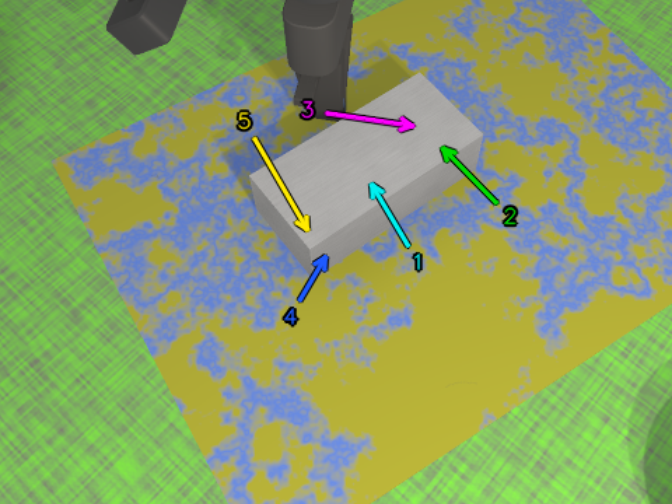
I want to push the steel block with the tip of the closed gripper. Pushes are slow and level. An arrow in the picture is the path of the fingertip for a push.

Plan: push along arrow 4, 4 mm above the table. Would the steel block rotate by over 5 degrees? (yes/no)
no
